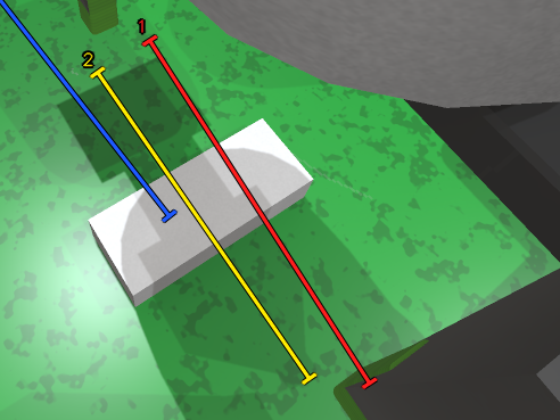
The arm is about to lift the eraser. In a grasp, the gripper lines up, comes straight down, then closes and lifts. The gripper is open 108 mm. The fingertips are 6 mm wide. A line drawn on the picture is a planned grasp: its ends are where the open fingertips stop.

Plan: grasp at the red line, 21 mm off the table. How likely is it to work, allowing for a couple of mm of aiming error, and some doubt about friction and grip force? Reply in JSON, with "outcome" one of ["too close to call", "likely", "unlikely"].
{"outcome": "unlikely"}
